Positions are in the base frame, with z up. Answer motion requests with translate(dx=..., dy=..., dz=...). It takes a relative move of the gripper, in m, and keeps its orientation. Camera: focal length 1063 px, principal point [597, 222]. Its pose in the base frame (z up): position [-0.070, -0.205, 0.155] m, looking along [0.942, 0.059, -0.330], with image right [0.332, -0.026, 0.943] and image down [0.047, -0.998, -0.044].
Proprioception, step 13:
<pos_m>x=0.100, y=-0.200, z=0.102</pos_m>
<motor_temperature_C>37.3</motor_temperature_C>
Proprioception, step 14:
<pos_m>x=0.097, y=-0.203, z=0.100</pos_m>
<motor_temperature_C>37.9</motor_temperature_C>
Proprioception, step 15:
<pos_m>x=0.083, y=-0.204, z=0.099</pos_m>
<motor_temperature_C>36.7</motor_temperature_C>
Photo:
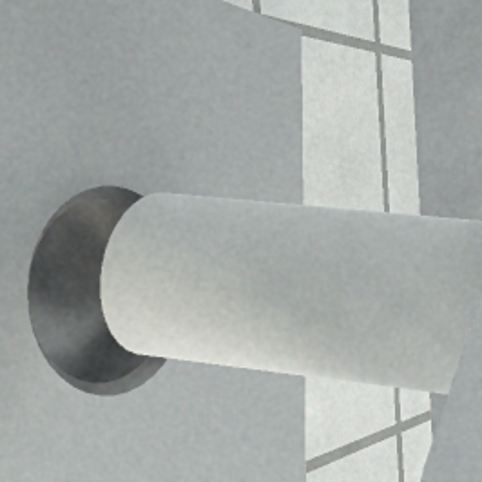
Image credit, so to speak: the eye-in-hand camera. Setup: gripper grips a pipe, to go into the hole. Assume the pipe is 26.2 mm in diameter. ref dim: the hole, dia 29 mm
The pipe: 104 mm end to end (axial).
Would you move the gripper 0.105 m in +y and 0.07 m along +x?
translate(dx=0.070, dy=0.105, dz=0.000)

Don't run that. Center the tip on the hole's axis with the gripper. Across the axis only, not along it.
translate(dx=-0.005, dy=-0.003, dz=0.000)

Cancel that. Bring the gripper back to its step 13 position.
translate(dx=0.017, dy=0.004, dz=0.003)
